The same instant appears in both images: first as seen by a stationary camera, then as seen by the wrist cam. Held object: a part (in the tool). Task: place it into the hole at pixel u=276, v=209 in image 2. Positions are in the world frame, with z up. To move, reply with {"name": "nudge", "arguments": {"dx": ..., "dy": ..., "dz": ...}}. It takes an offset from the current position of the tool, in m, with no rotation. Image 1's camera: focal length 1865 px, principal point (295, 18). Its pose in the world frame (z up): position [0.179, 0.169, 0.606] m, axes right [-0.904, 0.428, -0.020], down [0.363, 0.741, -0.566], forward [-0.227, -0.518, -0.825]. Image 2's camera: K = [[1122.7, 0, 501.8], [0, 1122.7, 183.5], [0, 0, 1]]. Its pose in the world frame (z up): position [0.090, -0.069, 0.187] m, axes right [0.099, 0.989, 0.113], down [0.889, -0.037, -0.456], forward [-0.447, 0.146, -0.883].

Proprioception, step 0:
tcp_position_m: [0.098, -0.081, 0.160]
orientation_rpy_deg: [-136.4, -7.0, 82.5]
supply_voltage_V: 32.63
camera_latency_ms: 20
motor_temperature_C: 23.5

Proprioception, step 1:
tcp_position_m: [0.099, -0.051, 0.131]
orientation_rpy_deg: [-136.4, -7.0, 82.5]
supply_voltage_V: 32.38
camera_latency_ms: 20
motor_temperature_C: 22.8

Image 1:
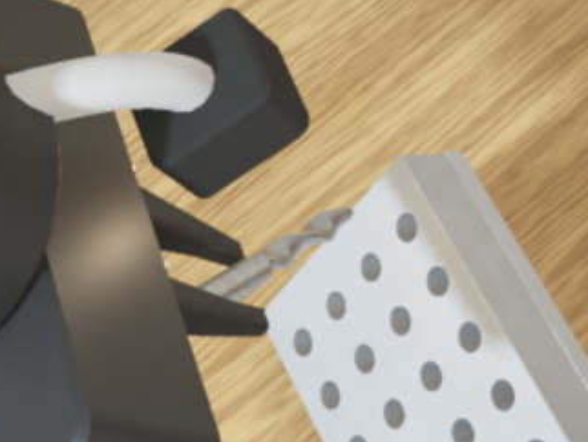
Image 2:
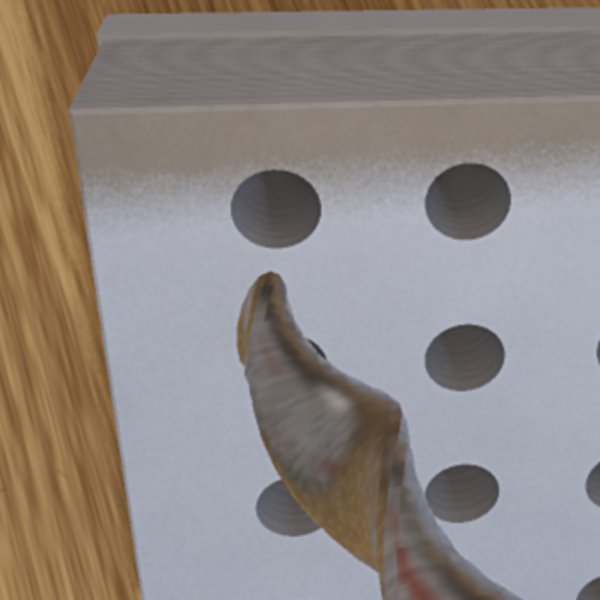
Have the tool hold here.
{"name": "nudge", "arguments": {"dx": 0.000, "dy": 0.000, "dz": 0.000}}
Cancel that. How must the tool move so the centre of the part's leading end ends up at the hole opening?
{"name": "nudge", "arguments": {"dx": -0.023, "dy": 0.000, "dz": -0.027}}
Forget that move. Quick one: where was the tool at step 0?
[0.098, -0.081, 0.160]
